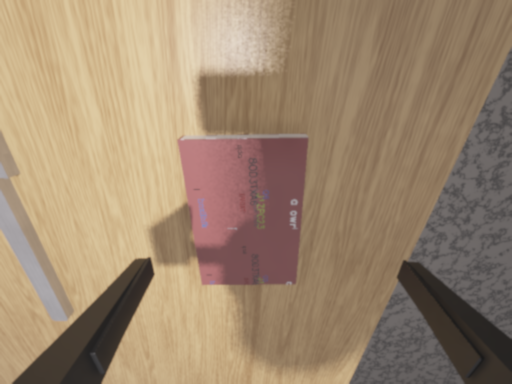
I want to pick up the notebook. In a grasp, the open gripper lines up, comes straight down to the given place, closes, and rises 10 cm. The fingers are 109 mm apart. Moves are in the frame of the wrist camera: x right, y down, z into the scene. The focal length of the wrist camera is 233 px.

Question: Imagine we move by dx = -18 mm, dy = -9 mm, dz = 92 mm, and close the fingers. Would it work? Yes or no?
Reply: Yes
